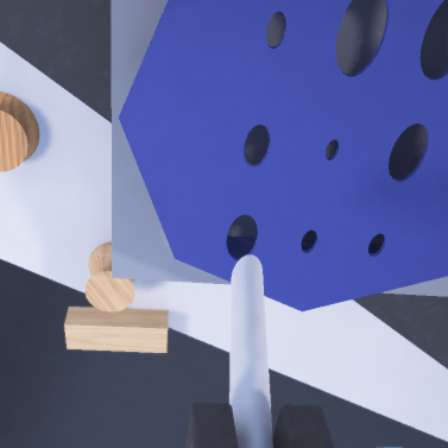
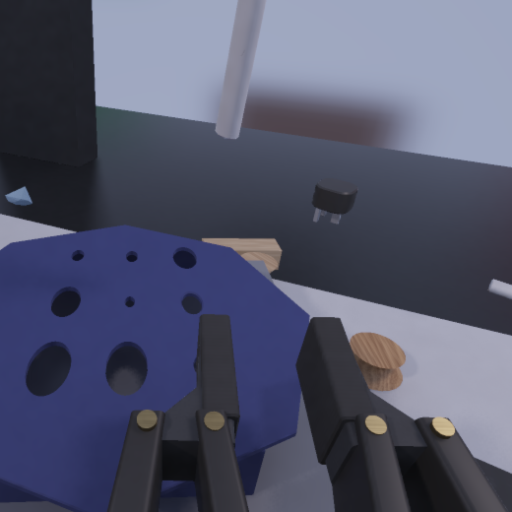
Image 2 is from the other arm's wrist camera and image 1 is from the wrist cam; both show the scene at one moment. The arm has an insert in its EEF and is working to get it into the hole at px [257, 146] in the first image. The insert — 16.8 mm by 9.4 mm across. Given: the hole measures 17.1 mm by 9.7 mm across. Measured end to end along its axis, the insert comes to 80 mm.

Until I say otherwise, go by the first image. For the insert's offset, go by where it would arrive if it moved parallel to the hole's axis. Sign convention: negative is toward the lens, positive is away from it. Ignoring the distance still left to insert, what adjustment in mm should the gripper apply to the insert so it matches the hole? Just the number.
-6.8
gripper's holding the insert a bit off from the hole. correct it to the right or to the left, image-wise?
to the right
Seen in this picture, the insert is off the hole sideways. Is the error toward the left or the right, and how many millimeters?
Toward the left, 11.7 mm
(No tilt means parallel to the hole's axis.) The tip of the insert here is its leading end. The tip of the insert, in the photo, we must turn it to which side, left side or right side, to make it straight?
left
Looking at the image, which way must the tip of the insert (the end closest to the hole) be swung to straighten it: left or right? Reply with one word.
left
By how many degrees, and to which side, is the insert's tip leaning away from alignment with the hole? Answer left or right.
4 degrees, right
